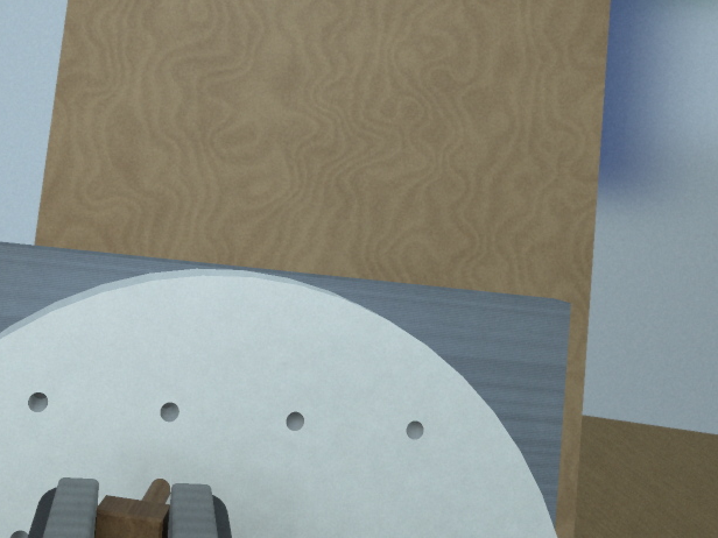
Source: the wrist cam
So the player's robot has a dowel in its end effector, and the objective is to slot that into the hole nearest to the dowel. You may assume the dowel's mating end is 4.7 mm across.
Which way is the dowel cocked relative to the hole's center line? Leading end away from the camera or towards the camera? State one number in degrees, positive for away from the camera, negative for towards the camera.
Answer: +9
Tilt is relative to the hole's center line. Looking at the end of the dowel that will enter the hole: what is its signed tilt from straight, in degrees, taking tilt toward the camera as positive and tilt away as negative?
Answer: -9°
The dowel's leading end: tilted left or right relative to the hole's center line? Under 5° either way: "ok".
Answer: Right
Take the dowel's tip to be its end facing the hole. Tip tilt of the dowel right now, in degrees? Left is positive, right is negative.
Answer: -15°
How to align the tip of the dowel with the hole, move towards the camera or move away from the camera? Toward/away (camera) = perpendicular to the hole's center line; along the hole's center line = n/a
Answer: Towards
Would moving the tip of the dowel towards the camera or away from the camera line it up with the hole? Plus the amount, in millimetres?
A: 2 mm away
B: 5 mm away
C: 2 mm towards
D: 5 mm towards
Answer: D
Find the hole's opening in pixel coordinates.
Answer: (169, 412)
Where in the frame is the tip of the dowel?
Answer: (160, 489)
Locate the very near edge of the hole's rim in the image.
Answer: (167, 402)
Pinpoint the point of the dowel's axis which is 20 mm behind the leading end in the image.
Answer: (138, 529)
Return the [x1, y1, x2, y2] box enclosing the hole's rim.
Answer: [160, 402, 179, 421]
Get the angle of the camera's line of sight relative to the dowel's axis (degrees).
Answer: 23°
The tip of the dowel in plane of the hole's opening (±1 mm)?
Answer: No
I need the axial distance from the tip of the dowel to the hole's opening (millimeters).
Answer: 30 mm
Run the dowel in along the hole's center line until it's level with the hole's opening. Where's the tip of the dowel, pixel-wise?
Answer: (151, 436)
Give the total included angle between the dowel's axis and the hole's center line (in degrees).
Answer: 18°
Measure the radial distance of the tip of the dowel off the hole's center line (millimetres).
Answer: 8 mm
